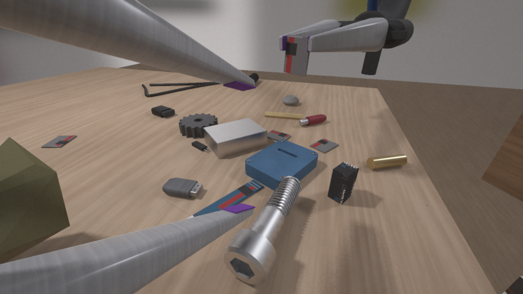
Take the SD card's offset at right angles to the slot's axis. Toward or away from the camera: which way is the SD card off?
Toward the camera
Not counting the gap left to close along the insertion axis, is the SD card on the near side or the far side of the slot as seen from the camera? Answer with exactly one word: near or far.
near
